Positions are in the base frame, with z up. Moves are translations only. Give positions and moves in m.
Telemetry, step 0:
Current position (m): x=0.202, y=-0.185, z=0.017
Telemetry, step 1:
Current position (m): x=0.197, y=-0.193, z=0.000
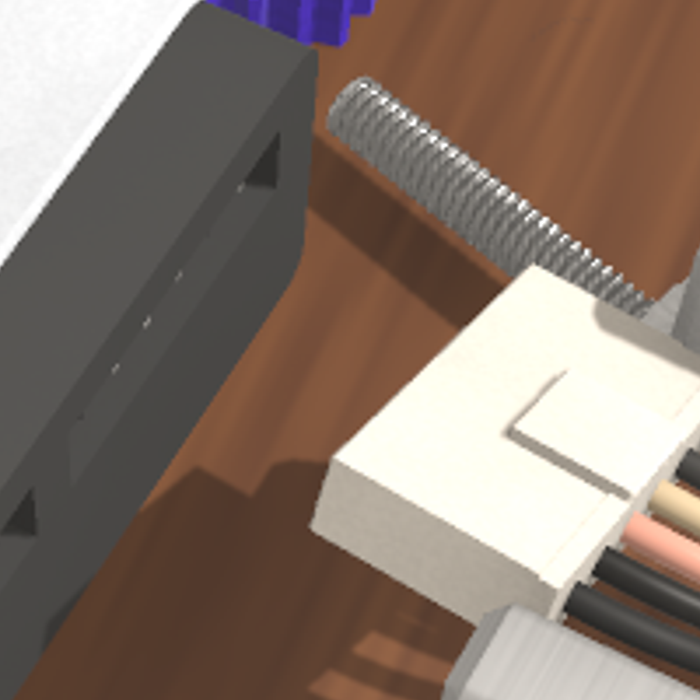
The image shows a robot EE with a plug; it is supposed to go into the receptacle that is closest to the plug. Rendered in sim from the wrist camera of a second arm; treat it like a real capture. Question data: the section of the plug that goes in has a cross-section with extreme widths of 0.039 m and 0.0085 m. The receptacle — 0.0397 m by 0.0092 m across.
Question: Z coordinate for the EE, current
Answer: 0.000 m
